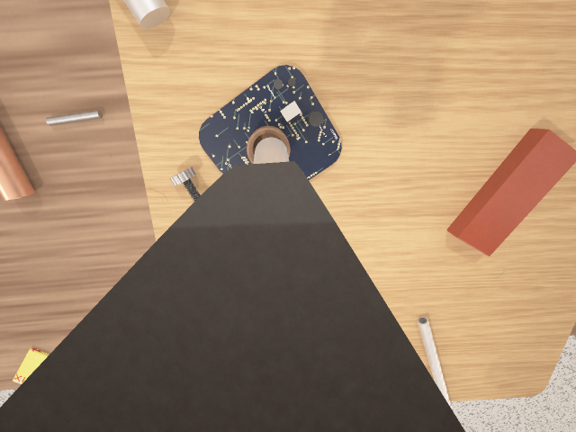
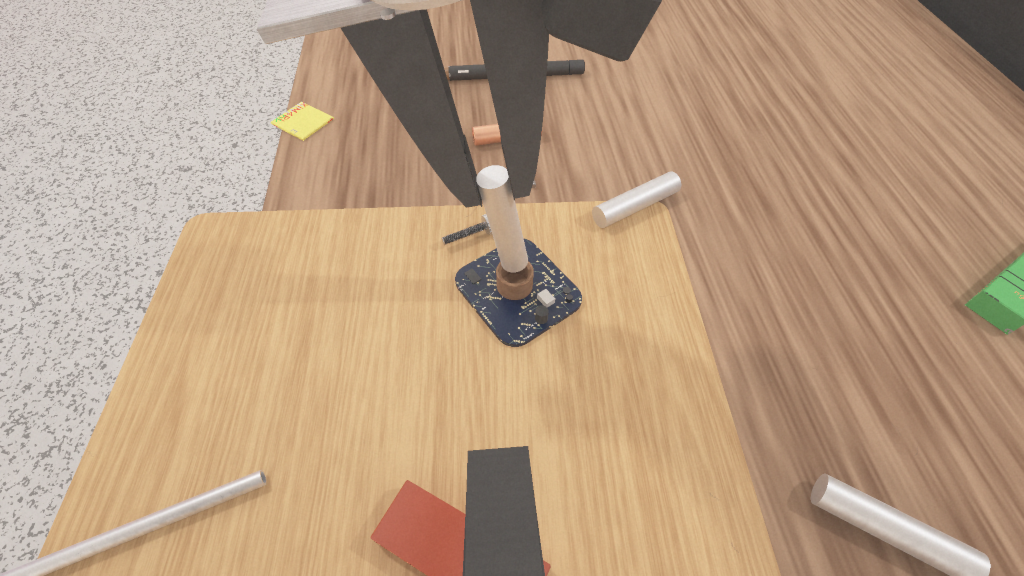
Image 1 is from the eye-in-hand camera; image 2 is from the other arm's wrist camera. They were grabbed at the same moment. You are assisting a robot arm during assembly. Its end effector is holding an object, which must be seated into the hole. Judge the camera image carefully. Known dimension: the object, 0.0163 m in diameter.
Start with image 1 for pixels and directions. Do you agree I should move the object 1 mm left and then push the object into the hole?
No. Swing the object's back end 10 degrees toward the top of the picture, pivoting on its tip. Then make that move, and push it straight in.
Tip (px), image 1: (271, 153)
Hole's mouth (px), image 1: (268, 150)
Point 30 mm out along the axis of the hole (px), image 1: (267, 159)
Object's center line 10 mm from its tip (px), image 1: (271, 160)
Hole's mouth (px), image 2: (514, 270)
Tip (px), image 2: (514, 261)
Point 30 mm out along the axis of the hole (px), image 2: (515, 238)
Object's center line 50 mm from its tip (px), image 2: (499, 203)
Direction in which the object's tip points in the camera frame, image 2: [0.16, 0.56, 0.81]
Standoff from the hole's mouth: 11 mm
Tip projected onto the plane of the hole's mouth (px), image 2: (514, 272)
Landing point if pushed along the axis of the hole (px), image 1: (271, 150)
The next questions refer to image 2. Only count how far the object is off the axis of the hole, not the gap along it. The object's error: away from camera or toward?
Toward the camera.
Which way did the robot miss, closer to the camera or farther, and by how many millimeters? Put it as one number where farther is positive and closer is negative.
-1 mm
